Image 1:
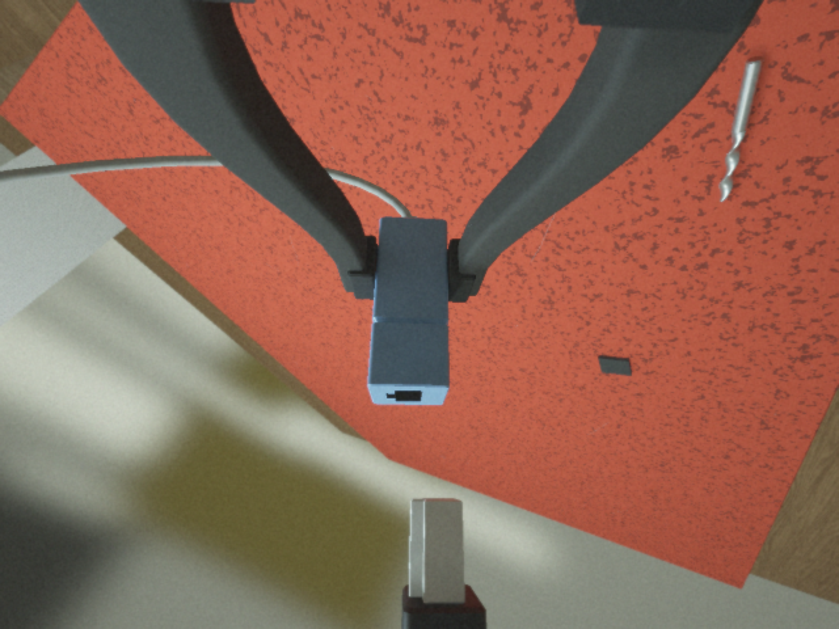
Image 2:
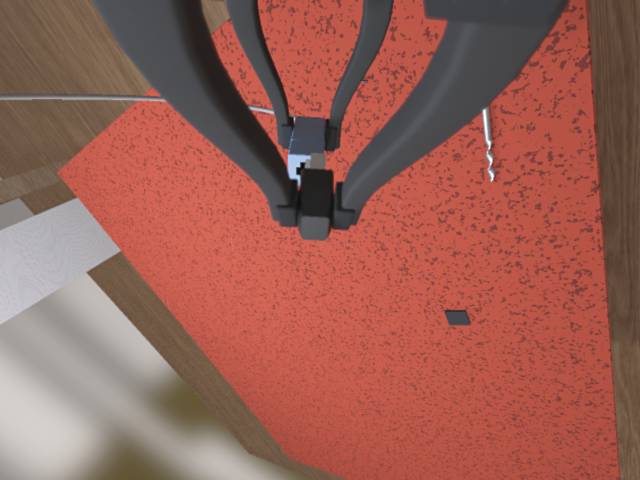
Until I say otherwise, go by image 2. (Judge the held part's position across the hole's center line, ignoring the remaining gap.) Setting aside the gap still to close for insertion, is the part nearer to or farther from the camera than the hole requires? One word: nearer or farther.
nearer
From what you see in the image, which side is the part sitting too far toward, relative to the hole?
The right
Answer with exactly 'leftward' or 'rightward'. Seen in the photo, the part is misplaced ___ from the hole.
rightward
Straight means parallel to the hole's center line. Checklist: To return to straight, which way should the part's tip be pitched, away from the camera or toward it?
The tip should be pitched 2° away from the camera.
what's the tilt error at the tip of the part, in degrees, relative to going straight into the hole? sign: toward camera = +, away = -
+2°
